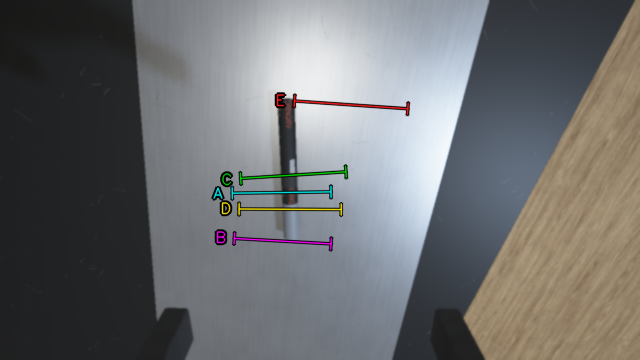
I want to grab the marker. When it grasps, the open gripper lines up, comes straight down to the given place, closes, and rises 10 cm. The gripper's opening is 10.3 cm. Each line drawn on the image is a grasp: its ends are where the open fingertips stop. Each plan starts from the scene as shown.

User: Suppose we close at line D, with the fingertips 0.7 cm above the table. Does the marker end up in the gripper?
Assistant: Yes

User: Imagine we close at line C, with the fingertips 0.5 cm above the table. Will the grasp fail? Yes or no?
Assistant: No
